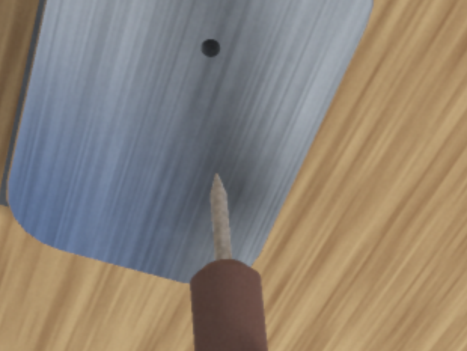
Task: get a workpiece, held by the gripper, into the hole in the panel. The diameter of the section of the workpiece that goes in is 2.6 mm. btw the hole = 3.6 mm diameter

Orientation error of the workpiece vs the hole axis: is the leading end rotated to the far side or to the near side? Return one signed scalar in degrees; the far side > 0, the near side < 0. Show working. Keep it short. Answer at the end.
If it were straight, the workpiece would be seen about 36° from end-on
It's seen about 57° from end-on
Its back end leans 57 - 36 = 21° to the far side, so its leading end points to the near side
=> -21
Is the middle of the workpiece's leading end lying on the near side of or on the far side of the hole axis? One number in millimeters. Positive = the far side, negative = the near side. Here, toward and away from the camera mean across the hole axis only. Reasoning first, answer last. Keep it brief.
Leading end at (216, 173), hole at (210, 48)
Gap along the axis ≈ 41.1 mm
Pushed straight in, it lands at (223, 39)
Its miss has a component of 9.1 px to the near side
Scale that way ≈ 5.05 px/mm
Offset = 9.1 / 5.05 = 1.8 mm
=> -1.8
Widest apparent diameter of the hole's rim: 20 px
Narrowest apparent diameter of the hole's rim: 18 px
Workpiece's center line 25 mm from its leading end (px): (228, 317)
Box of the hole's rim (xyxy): [200, 38, 220, 57]
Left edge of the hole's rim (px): (200, 47)
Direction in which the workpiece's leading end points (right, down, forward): [-0.07, -0.93, 0.35]
